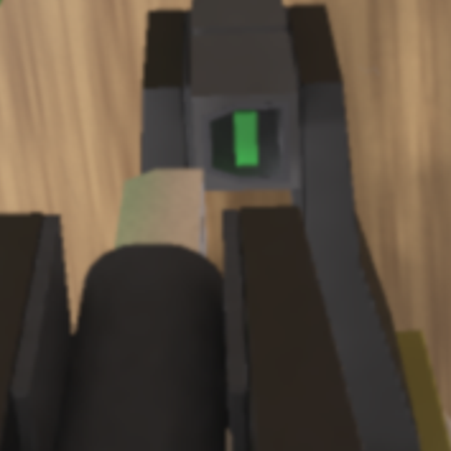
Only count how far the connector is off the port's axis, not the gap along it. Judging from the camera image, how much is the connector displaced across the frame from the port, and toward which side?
8 mm toward the left
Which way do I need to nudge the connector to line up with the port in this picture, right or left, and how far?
Right, 8 mm
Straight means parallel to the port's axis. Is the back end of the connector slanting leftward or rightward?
It slants leftward.
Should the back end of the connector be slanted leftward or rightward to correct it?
It should be slanted rightward.
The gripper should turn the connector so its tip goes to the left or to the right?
So the tip goes to the left.
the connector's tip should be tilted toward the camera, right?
no
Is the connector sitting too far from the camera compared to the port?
No
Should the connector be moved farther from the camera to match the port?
Yes
